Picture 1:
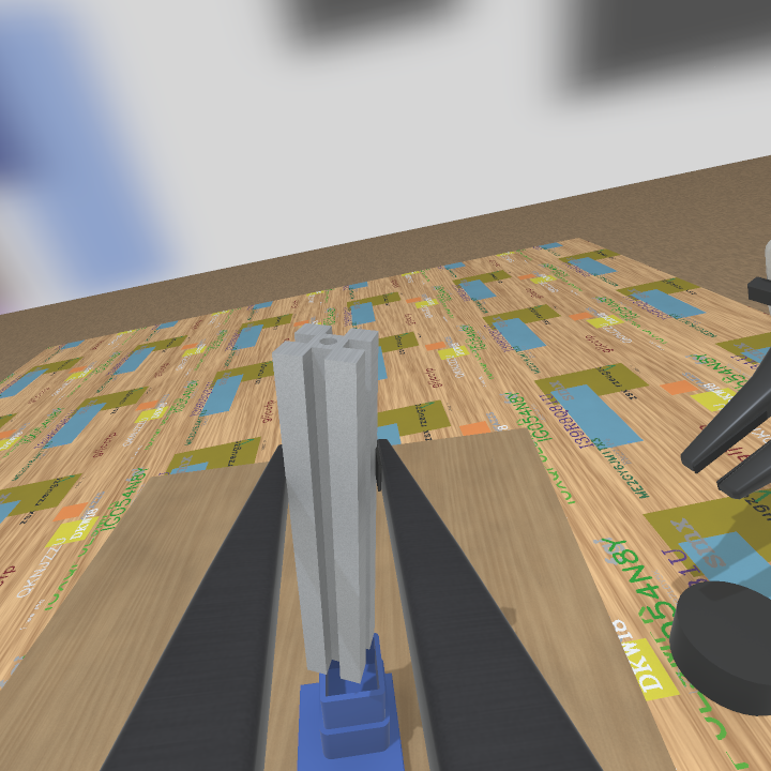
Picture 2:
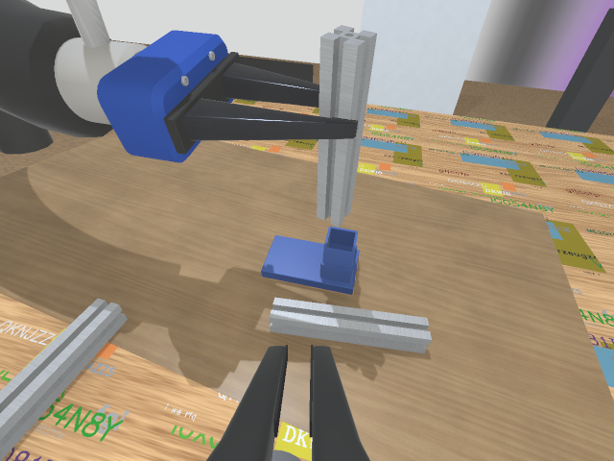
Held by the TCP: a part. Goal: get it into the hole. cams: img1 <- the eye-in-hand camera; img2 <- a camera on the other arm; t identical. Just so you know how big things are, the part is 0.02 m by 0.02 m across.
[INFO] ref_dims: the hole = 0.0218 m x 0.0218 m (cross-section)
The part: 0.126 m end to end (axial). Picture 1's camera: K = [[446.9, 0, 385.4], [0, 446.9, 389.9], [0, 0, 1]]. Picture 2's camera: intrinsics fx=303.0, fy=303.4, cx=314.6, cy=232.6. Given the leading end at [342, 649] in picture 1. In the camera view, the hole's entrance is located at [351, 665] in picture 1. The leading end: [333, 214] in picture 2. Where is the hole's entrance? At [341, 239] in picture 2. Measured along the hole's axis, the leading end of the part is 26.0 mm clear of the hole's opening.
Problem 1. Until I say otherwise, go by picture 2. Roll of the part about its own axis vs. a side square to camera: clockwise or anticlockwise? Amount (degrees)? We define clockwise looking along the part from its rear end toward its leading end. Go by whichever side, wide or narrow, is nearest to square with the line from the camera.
27° clockwise
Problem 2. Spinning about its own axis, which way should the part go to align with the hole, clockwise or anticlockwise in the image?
It should go anticlockwise.
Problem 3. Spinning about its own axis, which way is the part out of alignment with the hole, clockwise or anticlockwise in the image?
It's out clockwise.
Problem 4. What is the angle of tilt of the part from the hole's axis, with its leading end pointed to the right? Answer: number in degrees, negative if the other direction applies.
0
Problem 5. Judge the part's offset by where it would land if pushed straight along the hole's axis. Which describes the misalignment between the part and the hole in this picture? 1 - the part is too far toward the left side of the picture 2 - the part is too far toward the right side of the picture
1
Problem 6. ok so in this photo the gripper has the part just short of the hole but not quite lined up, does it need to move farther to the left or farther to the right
farther to the right
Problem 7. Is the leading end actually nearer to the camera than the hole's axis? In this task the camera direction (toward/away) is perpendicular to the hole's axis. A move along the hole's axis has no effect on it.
no
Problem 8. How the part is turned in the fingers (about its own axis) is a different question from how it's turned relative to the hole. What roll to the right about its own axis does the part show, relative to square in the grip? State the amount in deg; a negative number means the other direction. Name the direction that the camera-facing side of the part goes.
-21
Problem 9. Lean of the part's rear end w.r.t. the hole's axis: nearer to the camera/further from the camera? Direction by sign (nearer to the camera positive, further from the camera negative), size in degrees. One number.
1
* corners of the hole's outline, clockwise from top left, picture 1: [325, 643], [374, 637], [379, 689], [325, 696]
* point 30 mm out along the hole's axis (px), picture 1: [348, 621]
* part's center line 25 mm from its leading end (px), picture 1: [340, 607]
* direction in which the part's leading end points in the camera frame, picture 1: [-0.02, 0.87, 0.48]
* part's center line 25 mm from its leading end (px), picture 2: [335, 191]
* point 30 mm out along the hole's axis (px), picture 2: [344, 215]
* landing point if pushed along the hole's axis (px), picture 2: [331, 235]
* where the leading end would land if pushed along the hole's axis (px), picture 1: [345, 687]
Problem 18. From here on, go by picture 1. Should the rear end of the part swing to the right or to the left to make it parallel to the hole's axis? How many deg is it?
1° left
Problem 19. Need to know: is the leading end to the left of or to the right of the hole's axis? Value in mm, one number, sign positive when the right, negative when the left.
-3
